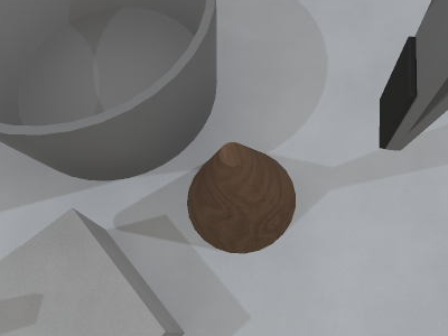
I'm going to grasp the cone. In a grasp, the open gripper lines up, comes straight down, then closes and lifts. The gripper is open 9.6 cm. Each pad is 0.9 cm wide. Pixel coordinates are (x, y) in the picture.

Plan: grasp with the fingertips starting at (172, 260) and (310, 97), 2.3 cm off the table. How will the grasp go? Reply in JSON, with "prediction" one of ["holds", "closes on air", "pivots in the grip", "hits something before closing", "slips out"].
{"prediction": "holds"}
